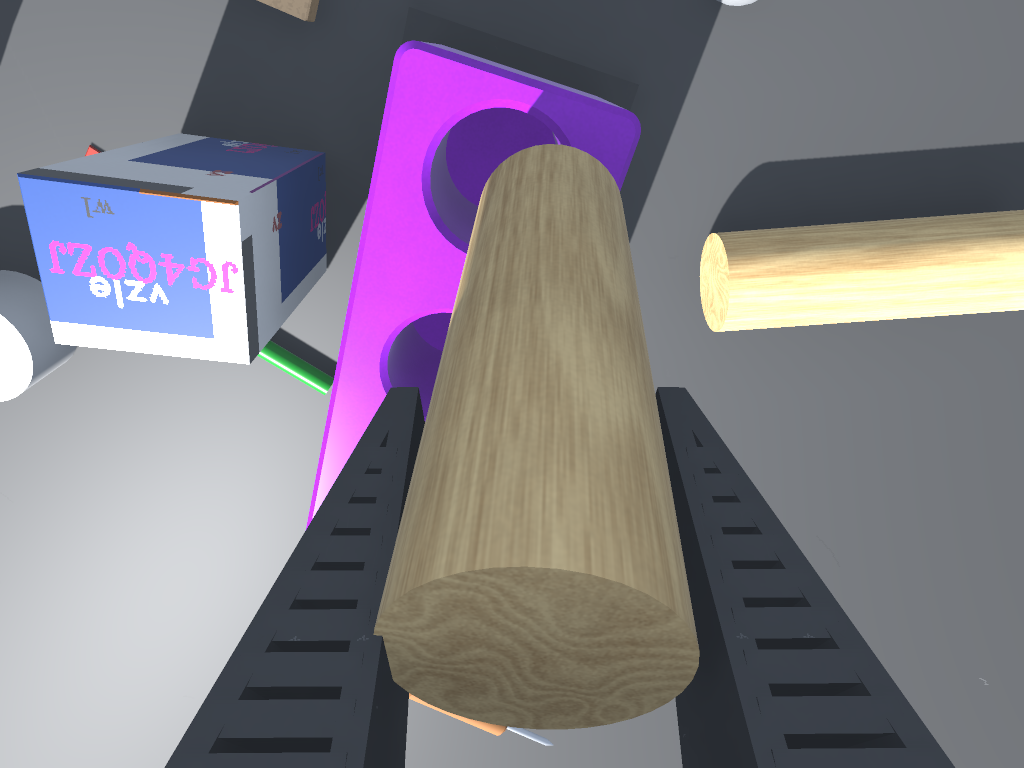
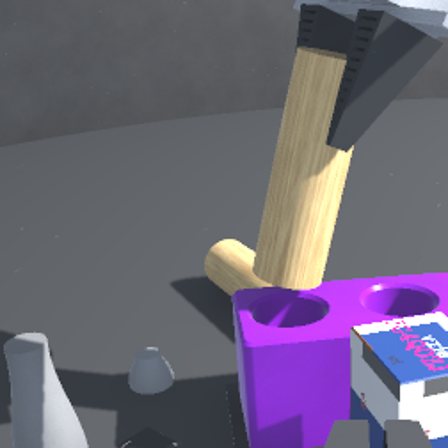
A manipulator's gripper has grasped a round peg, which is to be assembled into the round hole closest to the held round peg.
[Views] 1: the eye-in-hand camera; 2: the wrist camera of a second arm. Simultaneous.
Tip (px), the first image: [550, 216]
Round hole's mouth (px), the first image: [500, 185]
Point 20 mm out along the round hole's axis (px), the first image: [500, 203]
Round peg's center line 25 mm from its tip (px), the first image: [548, 273]
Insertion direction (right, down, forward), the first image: [-0.01, -0.46, 0.89]
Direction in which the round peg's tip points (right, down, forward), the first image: [0.06, -0.64, 0.77]
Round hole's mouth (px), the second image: [288, 308]
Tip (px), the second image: [287, 274]
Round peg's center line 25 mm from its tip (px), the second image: [298, 222]
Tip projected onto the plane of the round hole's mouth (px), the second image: [287, 297]
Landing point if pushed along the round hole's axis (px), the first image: [547, 205]
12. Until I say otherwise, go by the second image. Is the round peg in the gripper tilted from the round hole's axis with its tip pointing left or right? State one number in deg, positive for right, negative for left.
-13
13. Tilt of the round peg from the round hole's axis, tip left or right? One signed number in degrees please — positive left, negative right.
+13
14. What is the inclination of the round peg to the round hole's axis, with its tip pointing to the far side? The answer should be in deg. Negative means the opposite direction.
-1
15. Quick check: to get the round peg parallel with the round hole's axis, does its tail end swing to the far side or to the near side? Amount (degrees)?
1° to the near side
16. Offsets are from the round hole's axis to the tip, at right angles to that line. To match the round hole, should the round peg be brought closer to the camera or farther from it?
Closer
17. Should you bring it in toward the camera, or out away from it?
In toward the camera
